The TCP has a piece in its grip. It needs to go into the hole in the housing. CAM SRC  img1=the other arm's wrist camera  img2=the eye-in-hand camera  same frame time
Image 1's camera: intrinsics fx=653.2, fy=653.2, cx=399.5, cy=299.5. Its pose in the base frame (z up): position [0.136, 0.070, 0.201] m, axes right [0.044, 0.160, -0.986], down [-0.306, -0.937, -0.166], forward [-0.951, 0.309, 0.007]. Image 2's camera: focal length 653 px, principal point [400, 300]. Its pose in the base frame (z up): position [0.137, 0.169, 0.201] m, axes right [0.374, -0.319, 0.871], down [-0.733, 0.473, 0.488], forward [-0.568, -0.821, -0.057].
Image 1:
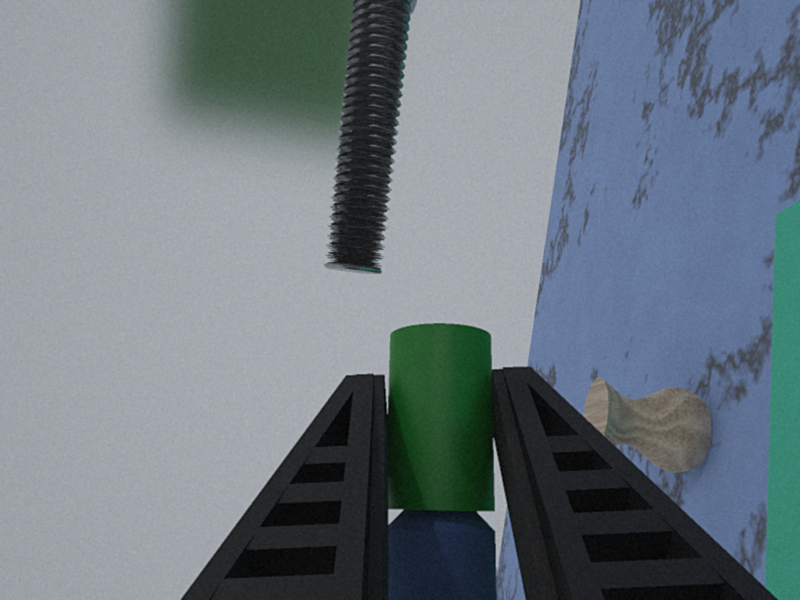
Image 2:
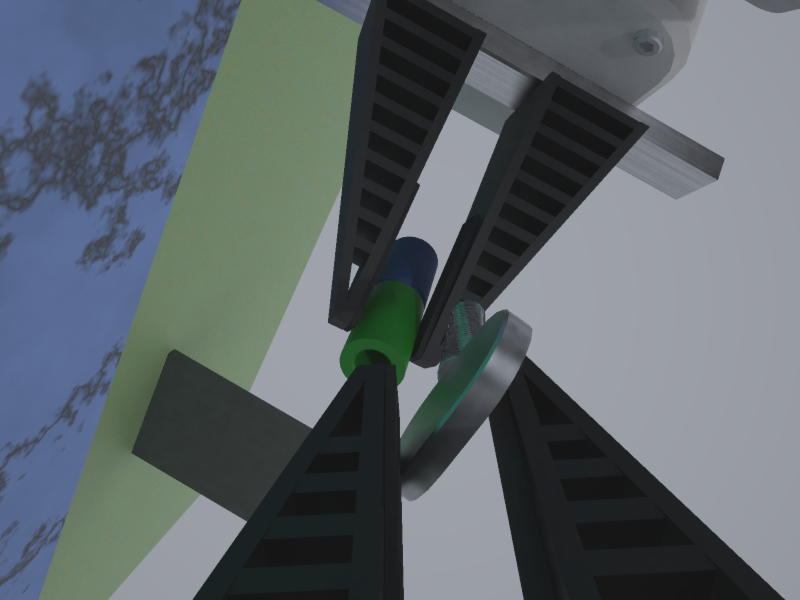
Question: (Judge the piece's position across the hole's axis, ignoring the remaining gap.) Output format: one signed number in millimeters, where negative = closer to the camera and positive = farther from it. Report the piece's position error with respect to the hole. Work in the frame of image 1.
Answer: -17.5

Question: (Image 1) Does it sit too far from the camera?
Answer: No.

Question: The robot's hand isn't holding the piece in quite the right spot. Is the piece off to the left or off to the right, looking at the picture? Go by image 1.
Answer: It's off to the left.

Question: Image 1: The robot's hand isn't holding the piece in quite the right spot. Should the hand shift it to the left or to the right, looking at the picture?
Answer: It should shift it to the right.

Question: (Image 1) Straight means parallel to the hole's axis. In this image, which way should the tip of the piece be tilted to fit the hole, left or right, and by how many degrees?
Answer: Right, 5 degrees

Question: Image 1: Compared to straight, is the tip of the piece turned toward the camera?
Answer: No

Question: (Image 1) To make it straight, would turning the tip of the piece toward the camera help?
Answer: Yes
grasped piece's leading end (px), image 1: [352, 271]
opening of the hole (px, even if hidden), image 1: [440, 336]
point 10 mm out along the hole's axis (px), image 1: [440, 250]
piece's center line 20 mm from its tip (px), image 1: [379, 31]
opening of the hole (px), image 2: [372, 366]
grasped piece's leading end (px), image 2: [468, 315]
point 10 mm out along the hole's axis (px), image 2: [356, 407]
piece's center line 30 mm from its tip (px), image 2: [455, 399]
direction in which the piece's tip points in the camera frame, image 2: [0.14, -0.26, 0.95]
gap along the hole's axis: 0.8 mm
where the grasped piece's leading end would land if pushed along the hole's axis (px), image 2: [469, 312]
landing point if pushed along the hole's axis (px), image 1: [352, 280]
